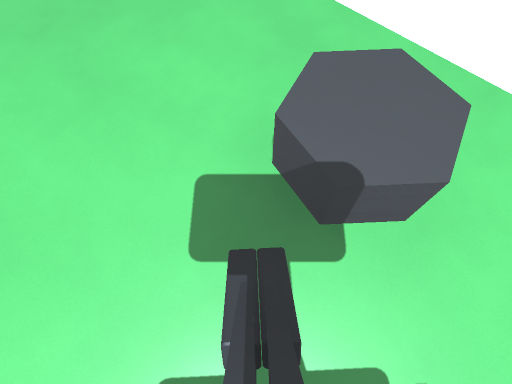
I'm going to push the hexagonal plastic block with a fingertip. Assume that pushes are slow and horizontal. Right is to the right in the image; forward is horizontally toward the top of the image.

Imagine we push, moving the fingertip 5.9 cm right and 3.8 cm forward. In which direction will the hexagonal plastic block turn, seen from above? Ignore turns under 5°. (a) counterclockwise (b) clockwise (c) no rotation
a

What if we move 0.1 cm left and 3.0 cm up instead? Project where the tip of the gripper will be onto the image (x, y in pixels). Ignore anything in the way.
(252, 232)

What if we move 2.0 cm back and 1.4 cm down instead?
(257, 321)

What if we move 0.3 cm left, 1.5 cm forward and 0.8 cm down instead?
(249, 228)

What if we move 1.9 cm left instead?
(204, 259)

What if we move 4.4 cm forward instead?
(256, 158)
